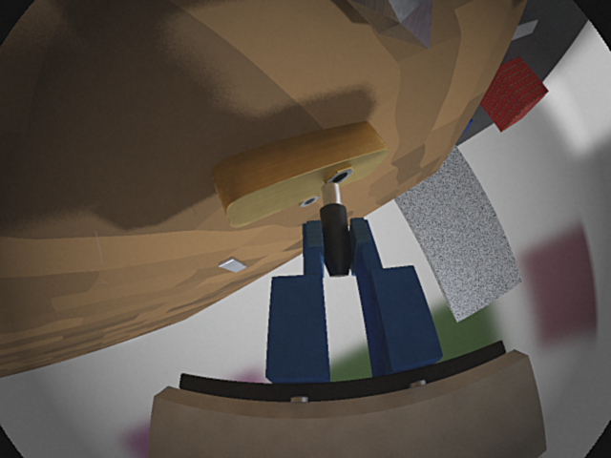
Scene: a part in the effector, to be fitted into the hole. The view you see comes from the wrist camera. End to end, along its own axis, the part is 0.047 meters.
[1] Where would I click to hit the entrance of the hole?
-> [339, 177]

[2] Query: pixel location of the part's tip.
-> [330, 185]

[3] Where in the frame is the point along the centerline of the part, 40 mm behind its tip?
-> [338, 262]

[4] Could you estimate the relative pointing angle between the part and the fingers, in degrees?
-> 28 deg

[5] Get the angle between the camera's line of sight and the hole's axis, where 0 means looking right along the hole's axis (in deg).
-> 72 deg

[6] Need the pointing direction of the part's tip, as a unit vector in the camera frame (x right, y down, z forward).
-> [-0.05, -0.95, 0.30]

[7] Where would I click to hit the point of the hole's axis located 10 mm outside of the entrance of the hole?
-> [349, 193]

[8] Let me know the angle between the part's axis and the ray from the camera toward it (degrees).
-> 60 deg

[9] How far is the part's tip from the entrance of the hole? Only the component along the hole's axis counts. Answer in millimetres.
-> 1.5 mm

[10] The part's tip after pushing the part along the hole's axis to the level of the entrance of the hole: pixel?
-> [328, 182]

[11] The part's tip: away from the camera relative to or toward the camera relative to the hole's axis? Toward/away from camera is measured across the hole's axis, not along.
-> Toward

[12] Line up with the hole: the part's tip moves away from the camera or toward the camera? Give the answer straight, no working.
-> Away

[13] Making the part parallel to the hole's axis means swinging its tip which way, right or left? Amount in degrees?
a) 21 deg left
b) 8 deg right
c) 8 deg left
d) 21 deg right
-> a

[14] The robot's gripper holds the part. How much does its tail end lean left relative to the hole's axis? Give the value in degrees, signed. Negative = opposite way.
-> 21

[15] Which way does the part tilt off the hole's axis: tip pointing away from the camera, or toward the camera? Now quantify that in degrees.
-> Away, 15 deg
